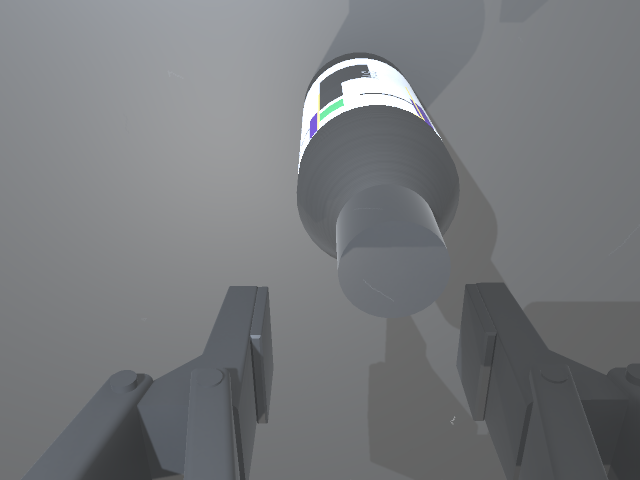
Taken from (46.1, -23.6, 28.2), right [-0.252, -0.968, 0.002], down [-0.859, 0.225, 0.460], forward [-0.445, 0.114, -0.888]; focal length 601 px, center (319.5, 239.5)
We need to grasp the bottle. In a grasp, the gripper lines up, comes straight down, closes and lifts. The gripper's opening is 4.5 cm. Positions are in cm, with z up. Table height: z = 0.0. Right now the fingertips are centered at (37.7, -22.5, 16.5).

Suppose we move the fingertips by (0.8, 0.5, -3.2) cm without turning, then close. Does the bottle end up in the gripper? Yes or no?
No

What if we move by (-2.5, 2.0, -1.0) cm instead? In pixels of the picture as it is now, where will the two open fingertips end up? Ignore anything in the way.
(231, 393) and (395, 391)

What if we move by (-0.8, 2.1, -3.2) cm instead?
(218, 299) and (370, 297)

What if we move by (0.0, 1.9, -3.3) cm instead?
(216, 275) and (371, 273)

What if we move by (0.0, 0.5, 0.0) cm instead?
(250, 332) and (438, 330)

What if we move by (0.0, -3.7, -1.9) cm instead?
(413, 256) and (587, 253)

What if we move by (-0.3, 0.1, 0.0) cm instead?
(272, 339) and (459, 337)

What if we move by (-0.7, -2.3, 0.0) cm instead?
(371, 332) and (559, 329)

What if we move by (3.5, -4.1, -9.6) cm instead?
(375, 59) and (505, 57)
